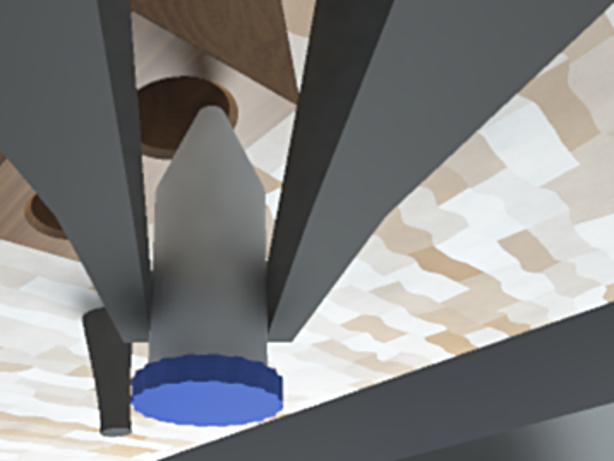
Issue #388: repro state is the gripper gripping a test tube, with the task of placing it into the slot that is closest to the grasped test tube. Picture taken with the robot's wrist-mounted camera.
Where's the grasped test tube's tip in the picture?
(211, 115)
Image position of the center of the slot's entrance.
(177, 121)
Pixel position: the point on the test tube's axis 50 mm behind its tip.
(208, 297)
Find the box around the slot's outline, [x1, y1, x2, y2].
[123, 82, 230, 155]
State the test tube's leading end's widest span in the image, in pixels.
26 px
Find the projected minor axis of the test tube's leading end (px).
18 px
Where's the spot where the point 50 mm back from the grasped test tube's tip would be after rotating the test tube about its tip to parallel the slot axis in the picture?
(236, 295)
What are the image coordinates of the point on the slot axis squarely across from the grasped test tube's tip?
(178, 134)
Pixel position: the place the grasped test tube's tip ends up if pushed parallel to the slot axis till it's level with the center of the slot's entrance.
(209, 102)
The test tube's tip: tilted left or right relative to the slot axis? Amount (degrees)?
Right, 7°
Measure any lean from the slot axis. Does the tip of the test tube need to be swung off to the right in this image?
No.
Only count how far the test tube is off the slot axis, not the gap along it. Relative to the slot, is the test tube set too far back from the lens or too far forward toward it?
Too far forward toward the lens, 5 mm.
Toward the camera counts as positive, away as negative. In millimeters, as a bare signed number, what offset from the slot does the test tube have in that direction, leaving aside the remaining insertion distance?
5
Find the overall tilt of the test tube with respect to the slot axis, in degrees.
7°
